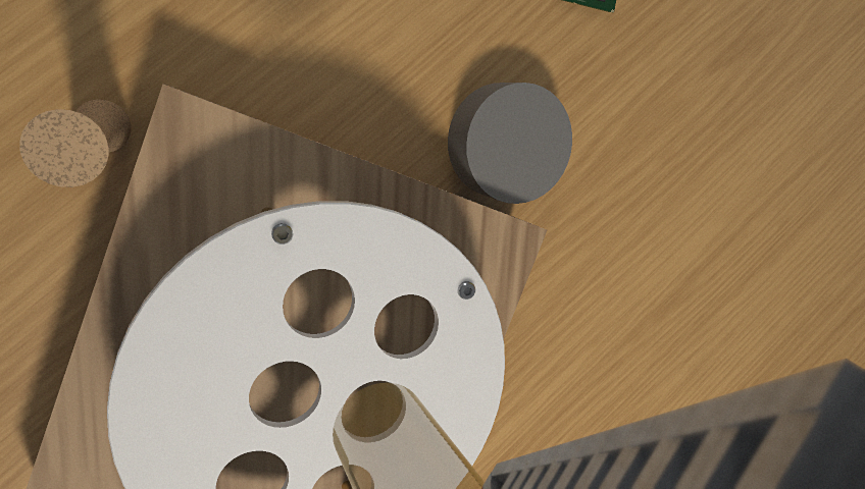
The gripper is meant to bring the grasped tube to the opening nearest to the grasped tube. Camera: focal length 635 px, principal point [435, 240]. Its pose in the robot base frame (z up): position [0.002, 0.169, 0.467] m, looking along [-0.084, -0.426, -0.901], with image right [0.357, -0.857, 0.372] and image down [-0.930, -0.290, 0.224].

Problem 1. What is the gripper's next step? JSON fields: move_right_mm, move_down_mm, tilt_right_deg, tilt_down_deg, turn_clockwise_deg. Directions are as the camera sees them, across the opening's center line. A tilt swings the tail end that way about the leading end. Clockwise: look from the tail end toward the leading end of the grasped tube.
{"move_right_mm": 2.3, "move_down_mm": -4.2, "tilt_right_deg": 0, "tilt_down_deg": 1, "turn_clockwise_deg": 0}
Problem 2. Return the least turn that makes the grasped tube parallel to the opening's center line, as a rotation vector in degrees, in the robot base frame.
[1, -1, 0]
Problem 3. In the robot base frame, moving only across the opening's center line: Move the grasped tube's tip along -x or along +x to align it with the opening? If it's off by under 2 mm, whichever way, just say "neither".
+x
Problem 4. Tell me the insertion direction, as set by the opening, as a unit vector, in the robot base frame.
[0.00, 0.00, -1.00]
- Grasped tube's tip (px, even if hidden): [378, 425]
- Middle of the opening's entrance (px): [319, 303]
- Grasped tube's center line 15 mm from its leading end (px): [398, 458]
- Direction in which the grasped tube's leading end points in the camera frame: [-0.36, -0.20, 0.91]
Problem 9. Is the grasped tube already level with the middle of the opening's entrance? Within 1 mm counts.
No
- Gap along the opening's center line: 75.8 mm
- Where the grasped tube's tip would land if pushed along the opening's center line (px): [313, 316]
